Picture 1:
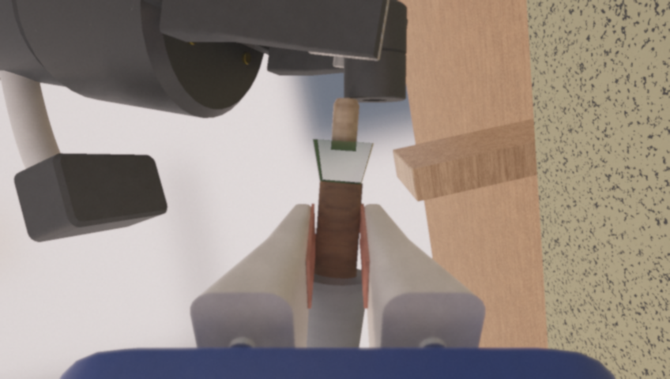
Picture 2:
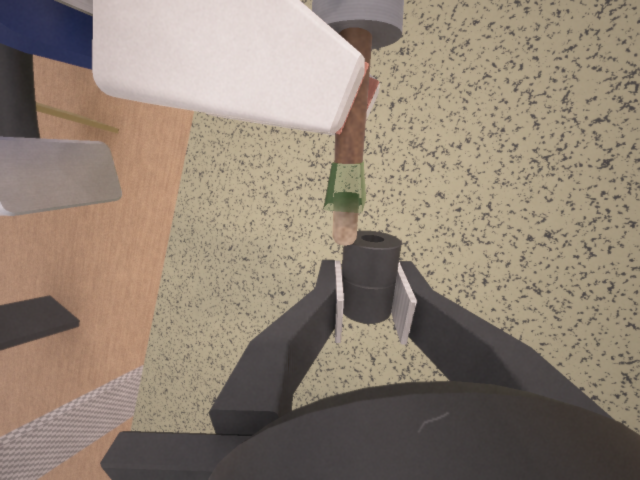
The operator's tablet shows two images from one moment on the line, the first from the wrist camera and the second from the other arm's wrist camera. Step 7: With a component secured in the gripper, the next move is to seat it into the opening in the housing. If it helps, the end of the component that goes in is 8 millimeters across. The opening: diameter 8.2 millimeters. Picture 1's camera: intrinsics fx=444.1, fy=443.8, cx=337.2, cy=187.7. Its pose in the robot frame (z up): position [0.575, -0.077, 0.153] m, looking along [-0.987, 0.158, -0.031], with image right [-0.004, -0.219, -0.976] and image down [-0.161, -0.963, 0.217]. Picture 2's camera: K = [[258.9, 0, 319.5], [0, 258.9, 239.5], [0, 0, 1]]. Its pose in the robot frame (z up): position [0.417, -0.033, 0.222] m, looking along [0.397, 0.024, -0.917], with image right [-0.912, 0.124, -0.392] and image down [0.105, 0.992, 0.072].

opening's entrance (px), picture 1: (374, 100)
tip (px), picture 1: (347, 99)
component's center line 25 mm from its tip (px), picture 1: (341, 179)
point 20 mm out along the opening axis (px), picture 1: (374, 161)
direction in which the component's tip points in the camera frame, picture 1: [0.07, -0.99, -0.10]
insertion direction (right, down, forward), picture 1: [0.00, -0.99, -0.11]
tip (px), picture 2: (344, 241)
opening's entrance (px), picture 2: (372, 238)
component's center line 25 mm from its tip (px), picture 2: (348, 163)
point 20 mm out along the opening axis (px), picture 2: (379, 181)
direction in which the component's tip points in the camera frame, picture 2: [-0.01, 0.92, 0.38]
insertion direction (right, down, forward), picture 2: [-0.04, 0.95, 0.32]
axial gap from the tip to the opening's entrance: 0 mm
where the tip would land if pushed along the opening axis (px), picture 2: (344, 242)
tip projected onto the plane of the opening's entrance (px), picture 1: (347, 98)
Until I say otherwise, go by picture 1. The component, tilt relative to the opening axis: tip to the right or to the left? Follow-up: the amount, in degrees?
3.9° right
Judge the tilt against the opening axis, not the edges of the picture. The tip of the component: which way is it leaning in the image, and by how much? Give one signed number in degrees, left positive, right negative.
-3.9°
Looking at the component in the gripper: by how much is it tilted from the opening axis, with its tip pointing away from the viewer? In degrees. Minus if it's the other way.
0.5
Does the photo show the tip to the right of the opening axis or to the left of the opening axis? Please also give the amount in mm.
9 mm left
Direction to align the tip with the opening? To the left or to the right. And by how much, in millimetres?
9 mm right
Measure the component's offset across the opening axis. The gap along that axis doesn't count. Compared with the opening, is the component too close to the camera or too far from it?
Too close
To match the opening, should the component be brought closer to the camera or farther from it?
Farther
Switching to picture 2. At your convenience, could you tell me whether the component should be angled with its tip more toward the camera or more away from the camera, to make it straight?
Toward
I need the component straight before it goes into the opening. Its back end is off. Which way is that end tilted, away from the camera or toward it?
Toward the camera.
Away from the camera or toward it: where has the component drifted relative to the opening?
Toward it
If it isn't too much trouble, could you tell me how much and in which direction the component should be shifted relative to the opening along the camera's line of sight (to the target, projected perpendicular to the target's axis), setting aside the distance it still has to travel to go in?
7 mm away from the camera
